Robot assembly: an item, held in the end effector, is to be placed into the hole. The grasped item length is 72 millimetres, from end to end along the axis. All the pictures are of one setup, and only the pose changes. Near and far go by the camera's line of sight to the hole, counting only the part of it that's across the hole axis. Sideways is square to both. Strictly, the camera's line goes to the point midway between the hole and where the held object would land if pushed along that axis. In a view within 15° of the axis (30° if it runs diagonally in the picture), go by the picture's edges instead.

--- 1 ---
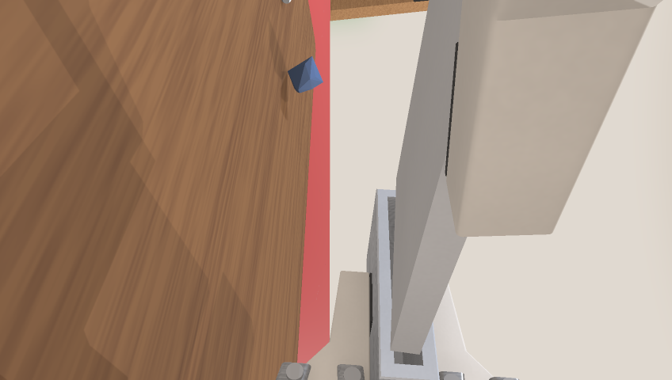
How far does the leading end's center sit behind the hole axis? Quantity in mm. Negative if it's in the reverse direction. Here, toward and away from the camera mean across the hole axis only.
-2.6
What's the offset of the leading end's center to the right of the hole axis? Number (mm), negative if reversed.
-0.2
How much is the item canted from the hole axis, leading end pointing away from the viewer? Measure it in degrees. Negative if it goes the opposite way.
0
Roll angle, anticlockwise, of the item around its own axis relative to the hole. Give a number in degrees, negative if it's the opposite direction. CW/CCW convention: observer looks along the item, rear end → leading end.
-4
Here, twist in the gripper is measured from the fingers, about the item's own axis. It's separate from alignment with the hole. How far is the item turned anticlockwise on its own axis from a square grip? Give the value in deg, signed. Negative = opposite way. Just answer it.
-4

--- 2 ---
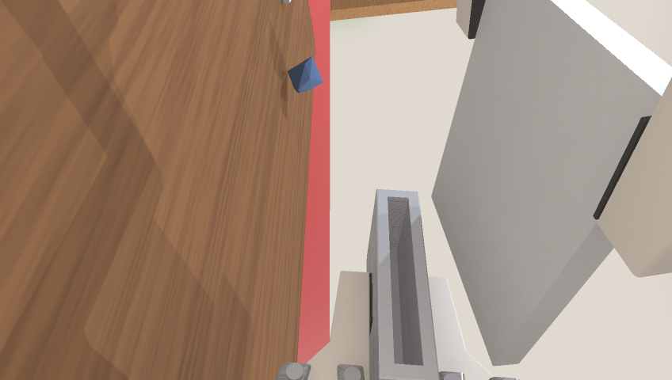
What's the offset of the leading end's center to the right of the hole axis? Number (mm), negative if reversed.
16.8
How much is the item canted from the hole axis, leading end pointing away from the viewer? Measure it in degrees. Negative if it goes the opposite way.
0
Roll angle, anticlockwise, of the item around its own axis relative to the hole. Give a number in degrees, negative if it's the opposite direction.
9
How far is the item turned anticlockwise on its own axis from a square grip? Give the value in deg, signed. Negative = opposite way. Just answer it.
0

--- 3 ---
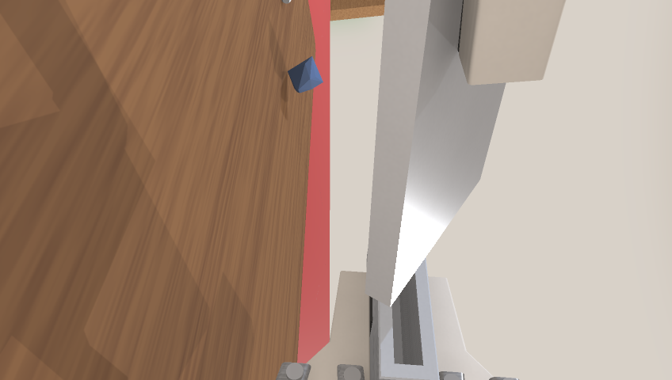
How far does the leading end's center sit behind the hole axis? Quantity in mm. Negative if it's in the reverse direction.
2.7
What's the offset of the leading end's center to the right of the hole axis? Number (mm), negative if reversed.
4.6
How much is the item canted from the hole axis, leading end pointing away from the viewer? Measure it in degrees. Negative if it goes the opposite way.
-6
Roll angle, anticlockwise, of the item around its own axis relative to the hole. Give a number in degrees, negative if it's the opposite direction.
-32

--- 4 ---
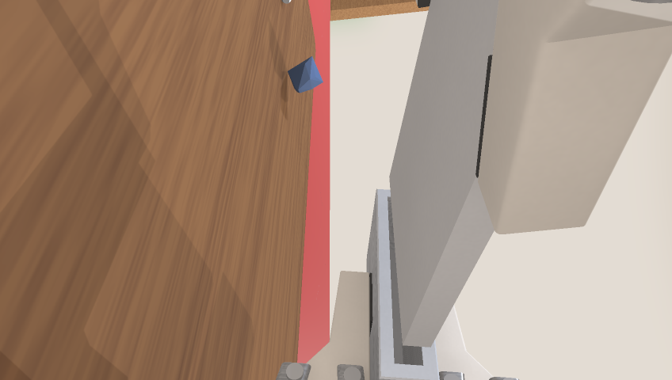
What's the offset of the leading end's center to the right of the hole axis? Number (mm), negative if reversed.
-0.3
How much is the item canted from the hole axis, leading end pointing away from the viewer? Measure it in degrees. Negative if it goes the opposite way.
-1
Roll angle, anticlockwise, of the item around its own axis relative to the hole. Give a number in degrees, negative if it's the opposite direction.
1
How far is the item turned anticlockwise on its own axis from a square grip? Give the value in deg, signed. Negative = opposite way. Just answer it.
-2

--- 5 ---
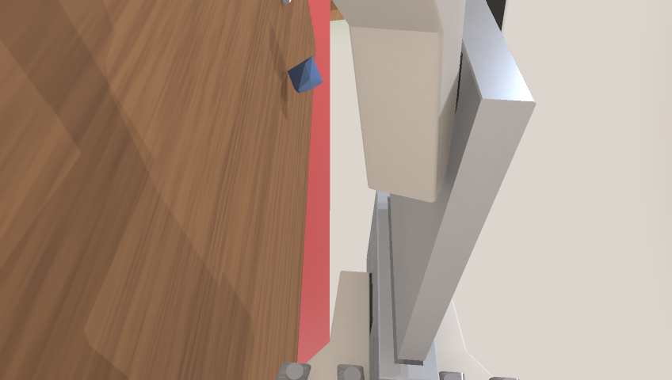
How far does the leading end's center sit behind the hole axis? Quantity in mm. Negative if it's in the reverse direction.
-0.2
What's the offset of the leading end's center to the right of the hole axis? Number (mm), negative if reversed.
0.2
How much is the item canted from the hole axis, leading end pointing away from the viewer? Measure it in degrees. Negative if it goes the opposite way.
0
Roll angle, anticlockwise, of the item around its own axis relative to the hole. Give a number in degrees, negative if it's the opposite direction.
0
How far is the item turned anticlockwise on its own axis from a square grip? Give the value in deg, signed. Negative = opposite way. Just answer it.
22

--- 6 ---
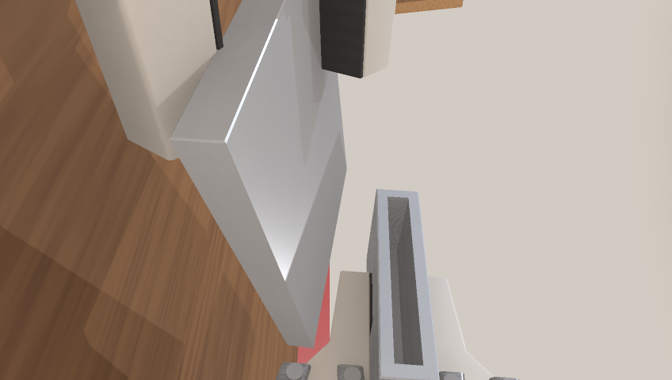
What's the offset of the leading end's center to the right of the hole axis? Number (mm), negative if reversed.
-23.4
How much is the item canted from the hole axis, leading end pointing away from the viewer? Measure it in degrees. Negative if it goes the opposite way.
9
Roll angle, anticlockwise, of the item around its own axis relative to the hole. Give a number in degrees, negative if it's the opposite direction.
-6
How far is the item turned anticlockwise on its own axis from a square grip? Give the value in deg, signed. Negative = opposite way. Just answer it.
29

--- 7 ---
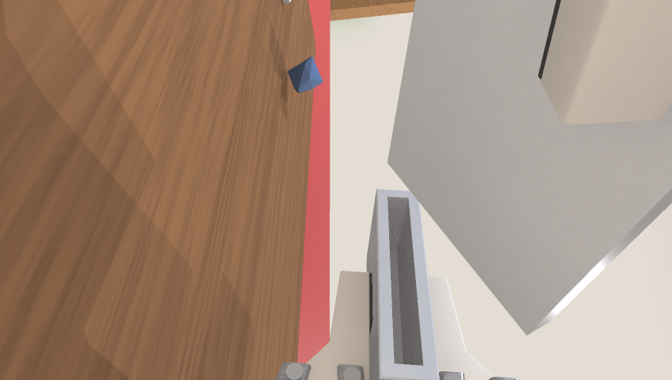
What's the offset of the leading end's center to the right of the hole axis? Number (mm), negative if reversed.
10.7
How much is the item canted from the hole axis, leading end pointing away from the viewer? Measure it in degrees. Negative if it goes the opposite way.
5
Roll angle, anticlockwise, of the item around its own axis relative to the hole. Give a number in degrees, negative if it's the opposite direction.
31
